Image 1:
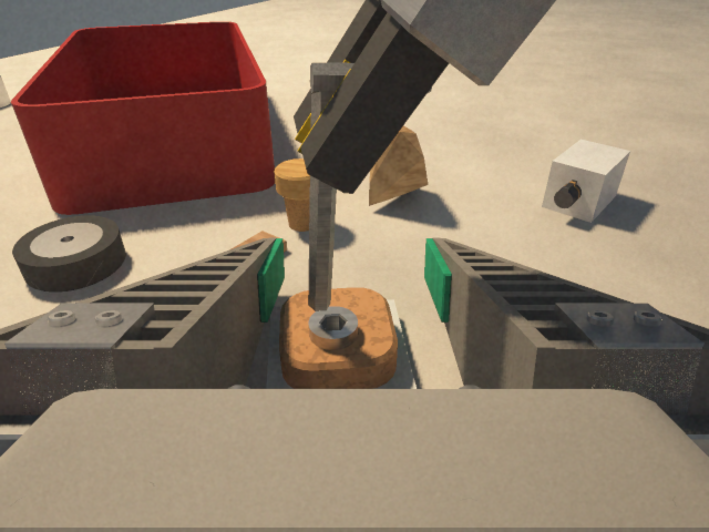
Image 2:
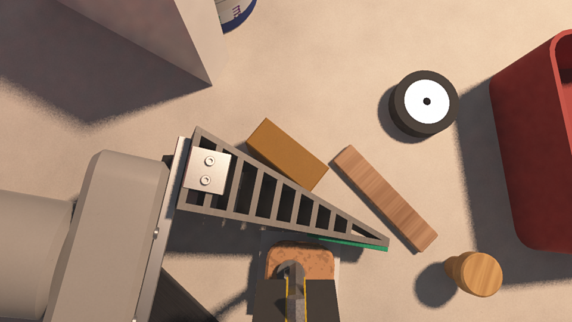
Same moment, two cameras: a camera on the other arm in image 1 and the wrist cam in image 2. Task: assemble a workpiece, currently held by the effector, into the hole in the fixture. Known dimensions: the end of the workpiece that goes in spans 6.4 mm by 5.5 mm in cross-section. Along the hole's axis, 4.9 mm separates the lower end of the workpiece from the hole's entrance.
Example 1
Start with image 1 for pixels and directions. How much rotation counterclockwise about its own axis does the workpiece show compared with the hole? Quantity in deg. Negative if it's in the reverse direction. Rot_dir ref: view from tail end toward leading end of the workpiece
5

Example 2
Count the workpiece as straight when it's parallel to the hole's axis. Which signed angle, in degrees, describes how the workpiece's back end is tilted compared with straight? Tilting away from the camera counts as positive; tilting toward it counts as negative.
-3°

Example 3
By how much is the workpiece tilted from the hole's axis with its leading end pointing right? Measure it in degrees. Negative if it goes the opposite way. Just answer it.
-4

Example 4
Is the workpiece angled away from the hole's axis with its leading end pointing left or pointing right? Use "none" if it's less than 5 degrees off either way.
none

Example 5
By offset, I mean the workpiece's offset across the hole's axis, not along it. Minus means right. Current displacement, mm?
3.7 mm

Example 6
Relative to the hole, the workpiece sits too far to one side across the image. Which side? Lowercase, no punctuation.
left

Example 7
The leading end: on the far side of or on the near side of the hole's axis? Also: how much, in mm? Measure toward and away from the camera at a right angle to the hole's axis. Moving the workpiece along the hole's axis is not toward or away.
1.7 mm to the far side

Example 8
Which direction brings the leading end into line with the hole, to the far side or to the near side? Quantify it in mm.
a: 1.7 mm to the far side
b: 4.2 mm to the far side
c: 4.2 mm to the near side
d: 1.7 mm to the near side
d

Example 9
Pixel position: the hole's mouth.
(333, 321)

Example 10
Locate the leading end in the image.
(319, 305)

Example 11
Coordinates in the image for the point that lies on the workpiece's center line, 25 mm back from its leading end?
(321, 231)

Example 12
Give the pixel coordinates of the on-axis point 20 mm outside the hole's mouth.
(331, 263)

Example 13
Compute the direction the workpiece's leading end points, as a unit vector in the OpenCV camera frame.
[-0.07, 0.79, 0.61]

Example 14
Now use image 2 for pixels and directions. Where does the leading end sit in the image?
(295, 268)

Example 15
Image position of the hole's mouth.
(290, 274)

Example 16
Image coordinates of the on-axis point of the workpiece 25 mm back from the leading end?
(295, 280)

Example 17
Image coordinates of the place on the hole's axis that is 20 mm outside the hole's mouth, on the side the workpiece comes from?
(293, 281)

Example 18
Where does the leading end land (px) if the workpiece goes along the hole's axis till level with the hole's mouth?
(295, 267)

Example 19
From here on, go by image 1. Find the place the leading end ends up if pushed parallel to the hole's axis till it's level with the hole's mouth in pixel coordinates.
(320, 318)

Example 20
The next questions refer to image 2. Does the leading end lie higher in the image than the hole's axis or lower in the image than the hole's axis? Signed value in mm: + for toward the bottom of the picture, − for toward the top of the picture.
-3.5

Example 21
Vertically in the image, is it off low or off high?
High
